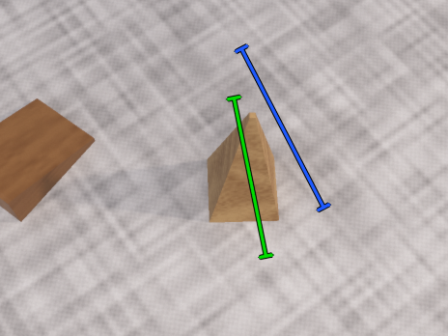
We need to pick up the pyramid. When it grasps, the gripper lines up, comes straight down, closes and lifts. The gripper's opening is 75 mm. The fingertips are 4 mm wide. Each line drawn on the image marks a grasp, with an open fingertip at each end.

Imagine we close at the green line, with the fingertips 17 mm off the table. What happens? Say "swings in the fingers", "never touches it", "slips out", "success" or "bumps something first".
success
